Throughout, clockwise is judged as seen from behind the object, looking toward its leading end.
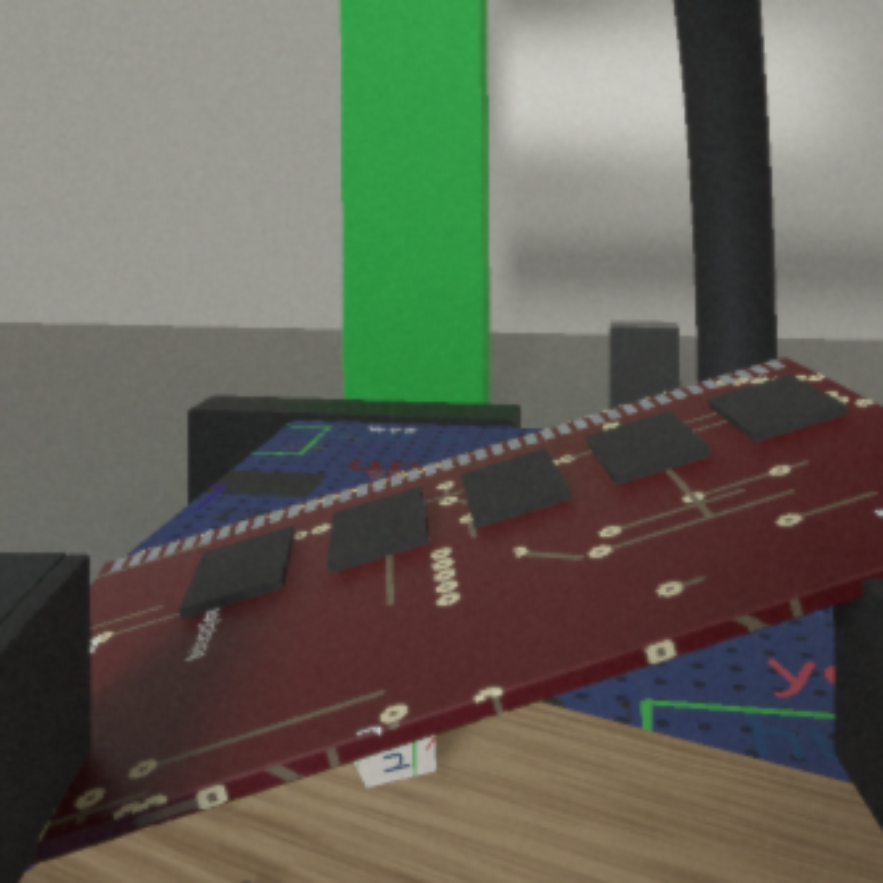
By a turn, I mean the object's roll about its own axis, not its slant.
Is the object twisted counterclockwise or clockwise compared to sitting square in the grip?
counterclockwise
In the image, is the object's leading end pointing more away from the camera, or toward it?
away
